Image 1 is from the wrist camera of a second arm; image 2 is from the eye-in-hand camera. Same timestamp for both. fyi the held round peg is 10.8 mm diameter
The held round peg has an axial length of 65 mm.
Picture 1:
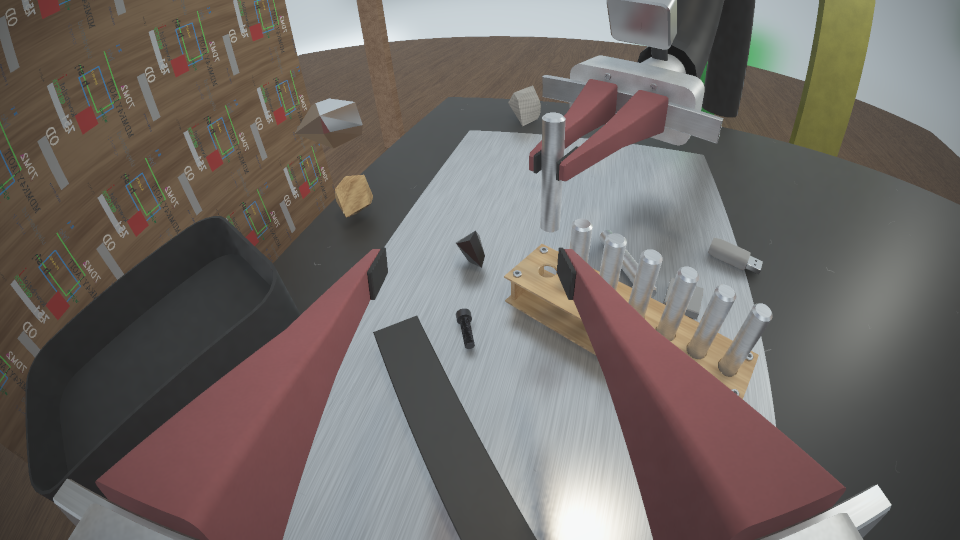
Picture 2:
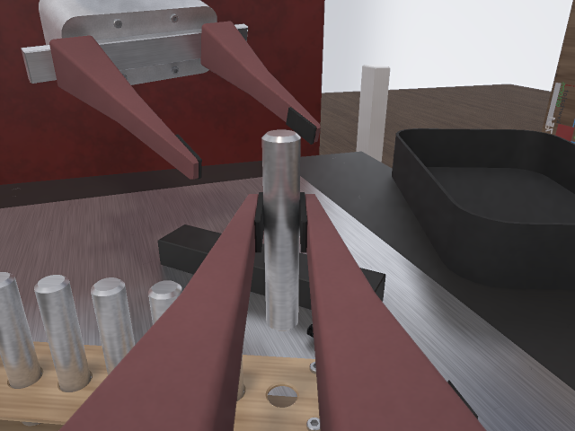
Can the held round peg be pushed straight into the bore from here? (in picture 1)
Yes. It's lined up and straight, so slide it straight in.
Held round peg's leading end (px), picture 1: (549, 228)
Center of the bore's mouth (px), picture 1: (547, 270)
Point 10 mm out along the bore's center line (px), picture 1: (548, 257)
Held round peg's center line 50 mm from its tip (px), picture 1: (553, 144)
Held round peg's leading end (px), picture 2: (282, 323)
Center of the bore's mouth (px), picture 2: (282, 394)
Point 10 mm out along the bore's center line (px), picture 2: (282, 373)
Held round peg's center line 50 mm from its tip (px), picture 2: (281, 183)
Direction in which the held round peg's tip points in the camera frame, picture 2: [0.00, 0.91, 0.40]
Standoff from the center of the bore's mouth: 0.0318 m
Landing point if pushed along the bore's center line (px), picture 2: (282, 394)
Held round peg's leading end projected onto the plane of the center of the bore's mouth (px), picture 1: (547, 270)

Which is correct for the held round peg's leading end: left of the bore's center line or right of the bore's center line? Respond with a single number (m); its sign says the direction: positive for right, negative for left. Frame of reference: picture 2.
-0.0001

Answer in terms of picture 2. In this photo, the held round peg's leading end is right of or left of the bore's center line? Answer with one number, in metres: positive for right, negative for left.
-0.0001
